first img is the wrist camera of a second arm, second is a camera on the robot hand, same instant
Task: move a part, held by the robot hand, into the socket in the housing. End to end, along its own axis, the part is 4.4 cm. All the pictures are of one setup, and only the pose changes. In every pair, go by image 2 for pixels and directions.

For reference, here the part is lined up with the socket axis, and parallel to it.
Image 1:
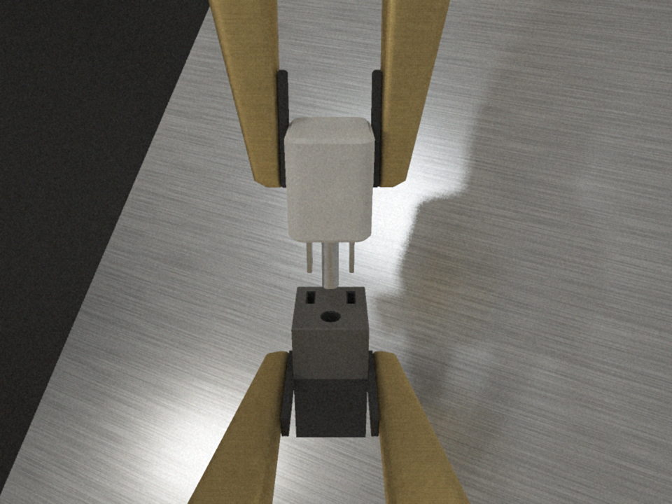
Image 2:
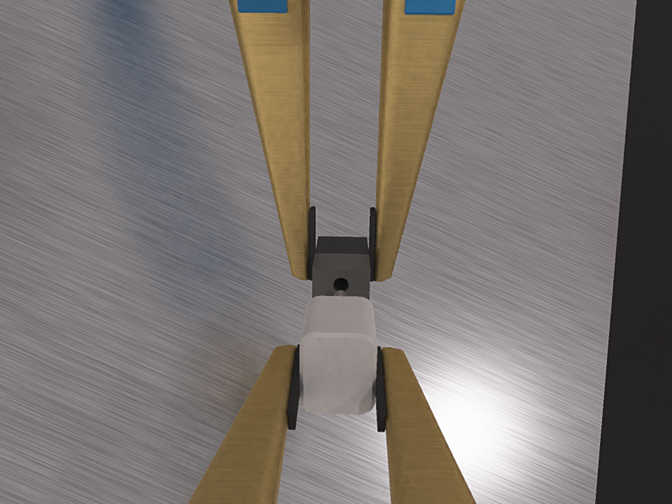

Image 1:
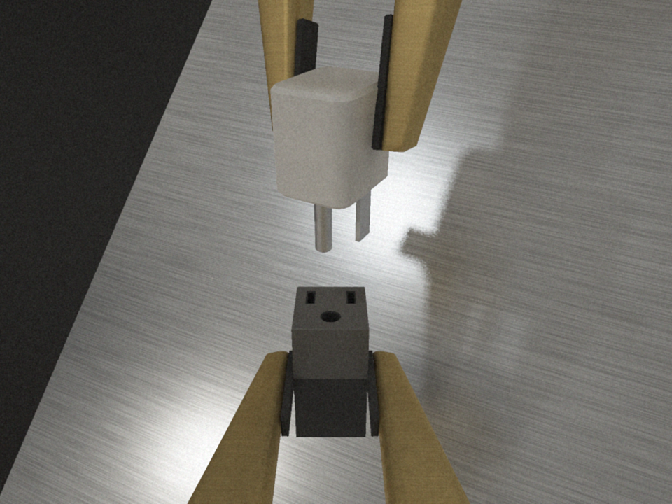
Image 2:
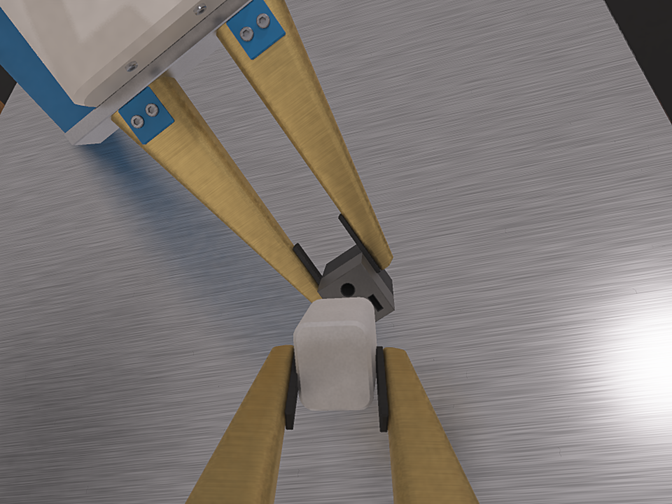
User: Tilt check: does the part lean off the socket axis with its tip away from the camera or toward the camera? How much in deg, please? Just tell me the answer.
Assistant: 4 degrees away

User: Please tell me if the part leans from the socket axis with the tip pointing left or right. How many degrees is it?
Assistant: 3 degrees right
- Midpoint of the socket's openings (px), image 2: (355,301)
